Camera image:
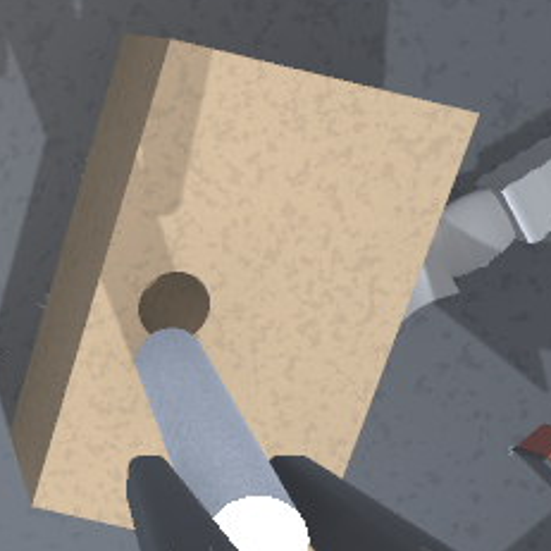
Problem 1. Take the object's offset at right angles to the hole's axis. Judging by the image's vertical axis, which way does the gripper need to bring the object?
Up
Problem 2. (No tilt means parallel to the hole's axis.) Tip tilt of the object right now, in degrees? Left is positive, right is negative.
-5°
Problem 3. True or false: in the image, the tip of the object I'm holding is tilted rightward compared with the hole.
True
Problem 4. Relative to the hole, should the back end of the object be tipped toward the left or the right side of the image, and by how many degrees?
Toward the right side, 5 degrees
